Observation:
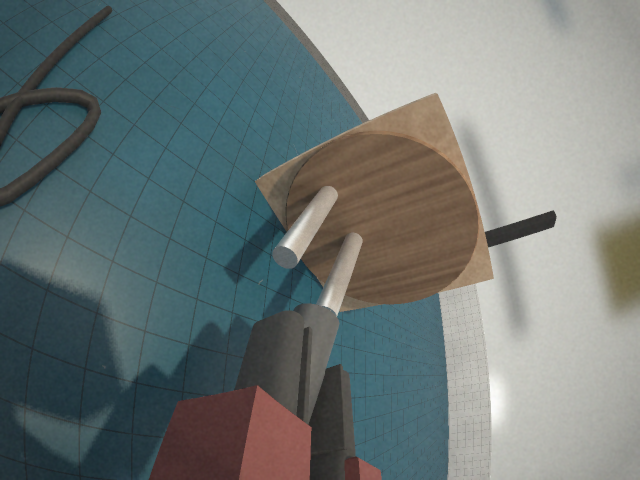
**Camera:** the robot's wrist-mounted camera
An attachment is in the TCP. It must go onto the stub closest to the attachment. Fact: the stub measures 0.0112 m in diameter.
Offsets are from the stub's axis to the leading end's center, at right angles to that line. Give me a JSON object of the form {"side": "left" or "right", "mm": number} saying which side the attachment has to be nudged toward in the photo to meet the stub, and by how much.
{"side": "right", "mm": 2.8}
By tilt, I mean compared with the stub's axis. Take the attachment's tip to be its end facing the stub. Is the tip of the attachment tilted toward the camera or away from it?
toward
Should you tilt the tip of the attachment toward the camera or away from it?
away
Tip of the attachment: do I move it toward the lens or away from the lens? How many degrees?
Away from the lens, 4°
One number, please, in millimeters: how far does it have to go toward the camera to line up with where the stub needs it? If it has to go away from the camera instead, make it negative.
-10.3 mm
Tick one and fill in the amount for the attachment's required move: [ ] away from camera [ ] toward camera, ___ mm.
Away from camera, 10.3 mm
